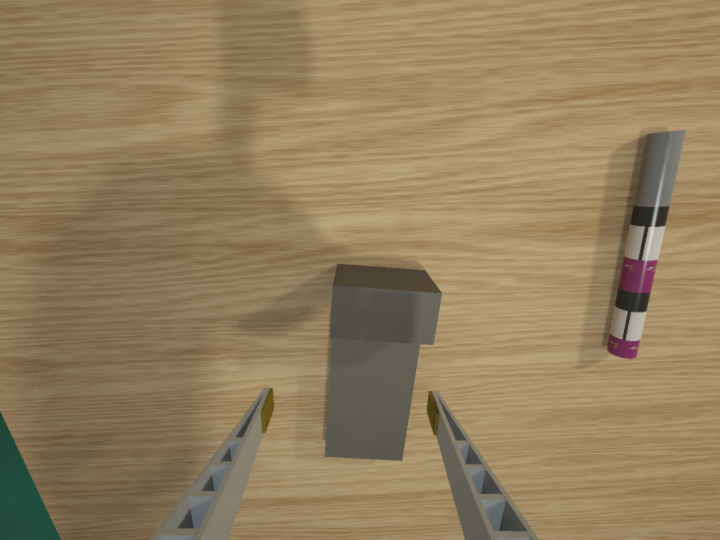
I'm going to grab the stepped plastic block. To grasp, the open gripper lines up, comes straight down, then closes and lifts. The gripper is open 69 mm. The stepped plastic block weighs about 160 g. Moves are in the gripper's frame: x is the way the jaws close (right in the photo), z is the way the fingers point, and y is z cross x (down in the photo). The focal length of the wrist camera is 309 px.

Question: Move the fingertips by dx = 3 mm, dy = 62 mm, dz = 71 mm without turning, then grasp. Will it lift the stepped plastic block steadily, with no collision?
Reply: No

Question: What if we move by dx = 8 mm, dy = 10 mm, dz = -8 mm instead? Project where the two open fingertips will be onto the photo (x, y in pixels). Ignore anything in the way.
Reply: (289, 430) and (448, 433)

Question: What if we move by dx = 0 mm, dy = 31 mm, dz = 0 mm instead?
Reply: (277, 452) and (421, 454)

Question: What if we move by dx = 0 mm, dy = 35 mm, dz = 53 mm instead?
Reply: (297, 386) and (404, 388)

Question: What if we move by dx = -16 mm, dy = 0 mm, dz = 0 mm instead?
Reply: (237, 397) and (392, 400)

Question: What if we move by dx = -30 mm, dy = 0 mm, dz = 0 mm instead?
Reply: (206, 397) and (361, 399)

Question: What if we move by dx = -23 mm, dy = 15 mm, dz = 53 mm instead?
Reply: (260, 358) and (370, 360)

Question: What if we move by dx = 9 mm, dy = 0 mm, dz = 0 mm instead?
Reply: (294, 398) and (447, 401)
